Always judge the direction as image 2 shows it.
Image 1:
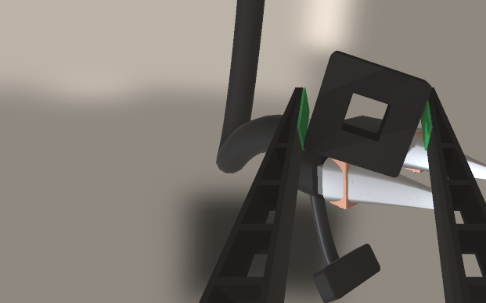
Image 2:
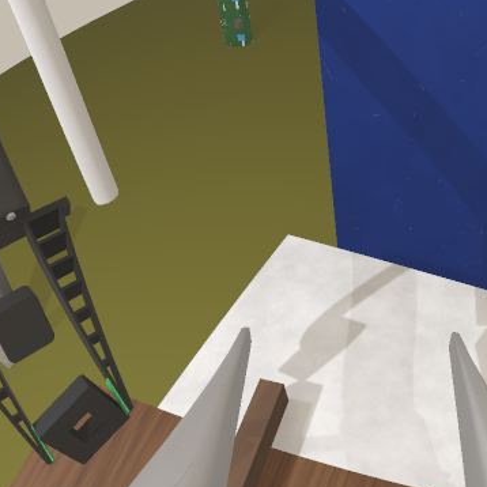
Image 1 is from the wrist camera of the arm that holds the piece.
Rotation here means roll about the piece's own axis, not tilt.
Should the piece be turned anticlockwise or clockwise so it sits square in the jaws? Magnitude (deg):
clockwise, 18.5°

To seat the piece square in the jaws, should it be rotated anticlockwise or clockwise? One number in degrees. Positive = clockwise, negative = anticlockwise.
+18.5
